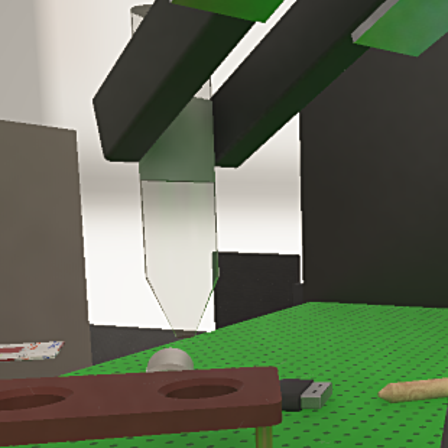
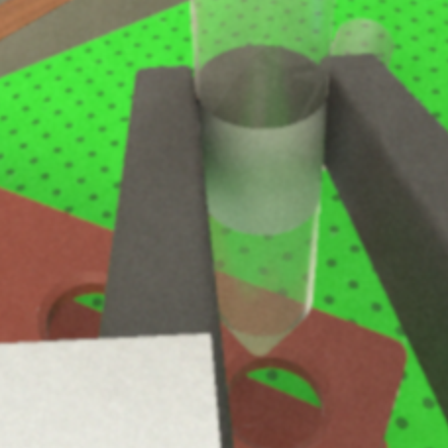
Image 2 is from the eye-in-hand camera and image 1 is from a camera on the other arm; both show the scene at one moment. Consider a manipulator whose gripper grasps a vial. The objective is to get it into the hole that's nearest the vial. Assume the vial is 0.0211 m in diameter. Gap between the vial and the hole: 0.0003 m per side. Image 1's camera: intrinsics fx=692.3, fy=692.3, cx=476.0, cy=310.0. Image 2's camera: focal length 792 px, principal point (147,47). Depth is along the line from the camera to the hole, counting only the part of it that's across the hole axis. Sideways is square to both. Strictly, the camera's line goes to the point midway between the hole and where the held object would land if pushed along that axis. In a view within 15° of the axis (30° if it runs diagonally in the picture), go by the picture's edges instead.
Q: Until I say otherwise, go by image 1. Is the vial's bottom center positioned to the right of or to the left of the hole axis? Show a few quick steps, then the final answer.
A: Bottom at (185,336), hole at (201,387)
Gap along the axis ≈ 16.5 mm
Pushed straight in, it lands at (187,387)
Its miss has a component of 14.0 px to the left
Scale that way ≈ 3.39 px/mm
Offset = 14.0 / 3.39 = 4.1 mm
So: Left
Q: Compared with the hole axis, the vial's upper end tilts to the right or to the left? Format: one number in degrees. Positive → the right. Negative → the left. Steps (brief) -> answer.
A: Bottom at (185,336)
50 mm back along its center line: (177,175)
If it were straight, that would be at (177,175)
The difference has a component of 0.0 px to the left
At about 3.58 px/mm, that's 0.0 / 3.58 = 0.0 mm
Its upper end leans asin(0.0 / 50) = 0° that way
So: 0
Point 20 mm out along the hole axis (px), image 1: (199,325)
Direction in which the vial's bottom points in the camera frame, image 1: [-0.02, 0.99, 0.15]
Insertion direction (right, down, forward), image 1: [-0.02, 0.99, 0.15]
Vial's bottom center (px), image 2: (258,344)
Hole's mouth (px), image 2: (274,396)
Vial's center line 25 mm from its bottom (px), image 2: (259,270)
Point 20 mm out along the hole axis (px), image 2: (276,345)
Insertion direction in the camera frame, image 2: [0.08, 0.80, 0.59]
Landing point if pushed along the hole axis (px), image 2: (258,386)
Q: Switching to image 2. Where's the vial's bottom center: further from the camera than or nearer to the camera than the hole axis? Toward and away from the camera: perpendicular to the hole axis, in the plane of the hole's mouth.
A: Further
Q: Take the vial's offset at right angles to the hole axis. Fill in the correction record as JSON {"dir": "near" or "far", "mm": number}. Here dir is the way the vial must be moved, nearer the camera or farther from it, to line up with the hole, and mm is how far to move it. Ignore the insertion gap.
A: {"dir": "near", "mm": 2.0}
